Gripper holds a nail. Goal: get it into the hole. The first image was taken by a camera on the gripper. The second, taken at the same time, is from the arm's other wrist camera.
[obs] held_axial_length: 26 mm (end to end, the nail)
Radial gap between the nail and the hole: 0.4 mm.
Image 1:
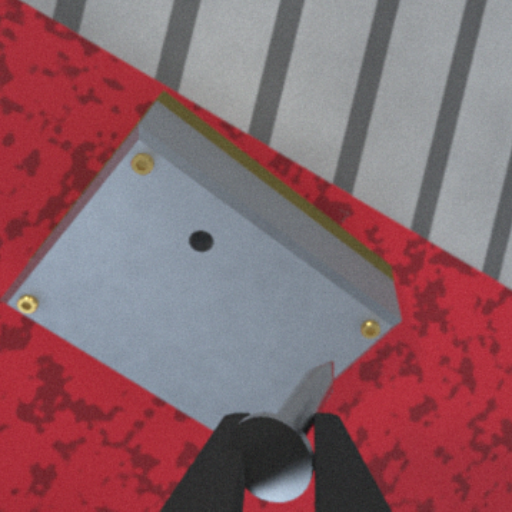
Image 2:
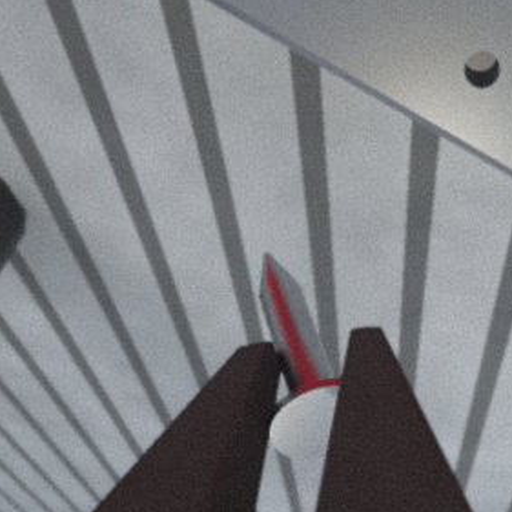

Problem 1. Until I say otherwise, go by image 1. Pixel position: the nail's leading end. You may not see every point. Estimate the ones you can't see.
[331, 362]
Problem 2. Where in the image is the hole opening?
[201, 241]
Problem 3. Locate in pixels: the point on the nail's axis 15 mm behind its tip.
[300, 410]
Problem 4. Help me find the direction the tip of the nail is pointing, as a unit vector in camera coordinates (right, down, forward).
[0.31, -0.14, 0.94]
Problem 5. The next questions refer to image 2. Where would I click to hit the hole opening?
[482, 70]
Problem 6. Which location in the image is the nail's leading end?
[266, 254]
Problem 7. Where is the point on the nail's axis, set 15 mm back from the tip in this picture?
[296, 342]
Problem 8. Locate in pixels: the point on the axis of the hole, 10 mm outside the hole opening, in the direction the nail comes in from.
[484, 91]
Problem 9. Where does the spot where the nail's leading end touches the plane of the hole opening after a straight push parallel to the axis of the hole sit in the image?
[314, 121]
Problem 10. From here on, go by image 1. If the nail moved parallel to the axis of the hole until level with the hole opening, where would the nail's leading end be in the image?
[325, 228]
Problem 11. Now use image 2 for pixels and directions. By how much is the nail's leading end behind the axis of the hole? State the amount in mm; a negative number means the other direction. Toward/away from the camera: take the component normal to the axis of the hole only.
+12.6
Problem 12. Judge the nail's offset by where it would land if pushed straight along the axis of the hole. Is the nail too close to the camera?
No.
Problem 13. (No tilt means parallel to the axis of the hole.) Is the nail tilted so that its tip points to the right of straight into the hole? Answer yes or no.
no
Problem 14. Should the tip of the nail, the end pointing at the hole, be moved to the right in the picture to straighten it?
Yes
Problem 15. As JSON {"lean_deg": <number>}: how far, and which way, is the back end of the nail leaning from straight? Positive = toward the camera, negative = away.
{"lean_deg": -8}
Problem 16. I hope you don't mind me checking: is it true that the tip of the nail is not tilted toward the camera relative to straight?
No
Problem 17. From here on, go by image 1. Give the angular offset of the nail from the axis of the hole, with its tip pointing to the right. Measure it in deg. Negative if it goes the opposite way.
+20
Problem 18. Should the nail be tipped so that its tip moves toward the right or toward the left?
Its tip should move toward the left.
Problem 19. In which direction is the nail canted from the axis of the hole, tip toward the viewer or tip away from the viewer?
away
